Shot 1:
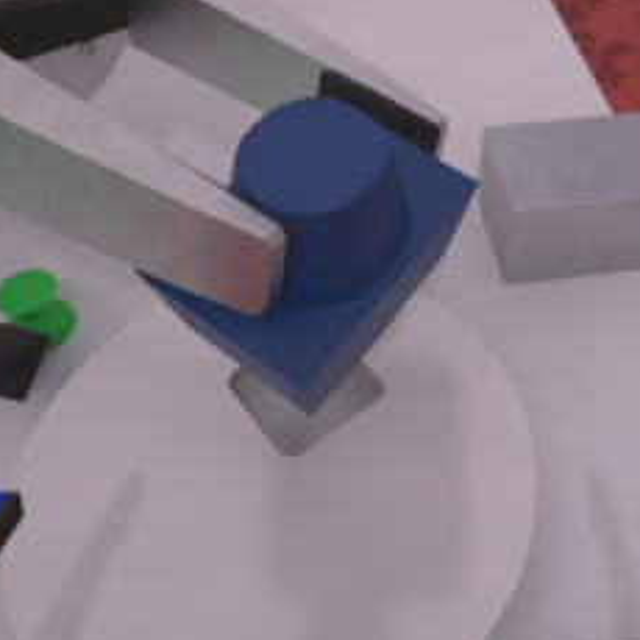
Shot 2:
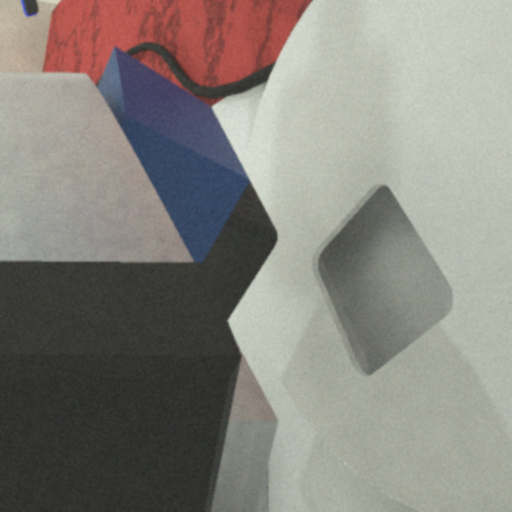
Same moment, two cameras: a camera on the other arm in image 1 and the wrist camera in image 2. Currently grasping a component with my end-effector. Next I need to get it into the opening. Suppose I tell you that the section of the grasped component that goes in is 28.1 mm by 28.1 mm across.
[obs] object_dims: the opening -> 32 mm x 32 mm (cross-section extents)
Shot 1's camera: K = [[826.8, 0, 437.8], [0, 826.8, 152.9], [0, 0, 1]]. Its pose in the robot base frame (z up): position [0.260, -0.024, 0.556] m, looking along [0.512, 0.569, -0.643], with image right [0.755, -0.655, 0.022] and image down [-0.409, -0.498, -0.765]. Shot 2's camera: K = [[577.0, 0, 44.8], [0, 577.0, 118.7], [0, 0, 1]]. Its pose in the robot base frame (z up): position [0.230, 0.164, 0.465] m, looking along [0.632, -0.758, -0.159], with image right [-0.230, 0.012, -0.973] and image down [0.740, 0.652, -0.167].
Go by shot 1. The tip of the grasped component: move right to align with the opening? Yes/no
No

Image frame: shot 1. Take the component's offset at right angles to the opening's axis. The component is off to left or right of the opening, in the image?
Right

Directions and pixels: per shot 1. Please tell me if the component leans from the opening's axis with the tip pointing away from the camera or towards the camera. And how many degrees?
Away, 11°

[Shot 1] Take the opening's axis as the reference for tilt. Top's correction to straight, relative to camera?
11° away from the camera.

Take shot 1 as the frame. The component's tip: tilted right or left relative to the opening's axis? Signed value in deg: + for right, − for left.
-1

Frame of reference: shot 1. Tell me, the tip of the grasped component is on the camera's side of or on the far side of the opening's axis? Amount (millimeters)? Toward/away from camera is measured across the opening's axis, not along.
Camera's side, 3.2 mm

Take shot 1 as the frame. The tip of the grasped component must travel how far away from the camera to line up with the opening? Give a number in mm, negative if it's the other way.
+3.2

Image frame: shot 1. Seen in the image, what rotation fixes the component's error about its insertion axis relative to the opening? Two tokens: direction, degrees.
clockwise 15
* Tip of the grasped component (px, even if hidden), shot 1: (323,317)
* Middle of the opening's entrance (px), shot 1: (306,383)
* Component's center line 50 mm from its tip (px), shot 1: (314,191)
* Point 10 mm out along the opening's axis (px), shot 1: (303,360)
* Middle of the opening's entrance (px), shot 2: (371,277)
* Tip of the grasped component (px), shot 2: (232,249)
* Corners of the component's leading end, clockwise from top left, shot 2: (245,171), (280,237), (218,335), (196,257)
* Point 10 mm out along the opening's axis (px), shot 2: (330,272)
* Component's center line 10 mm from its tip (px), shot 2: (191,235)
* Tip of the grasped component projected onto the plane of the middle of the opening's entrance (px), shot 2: (350,265)
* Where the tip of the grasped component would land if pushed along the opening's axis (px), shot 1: (331,390)

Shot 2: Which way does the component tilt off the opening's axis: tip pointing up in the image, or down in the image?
Down

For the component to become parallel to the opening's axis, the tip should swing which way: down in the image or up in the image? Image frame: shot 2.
Up
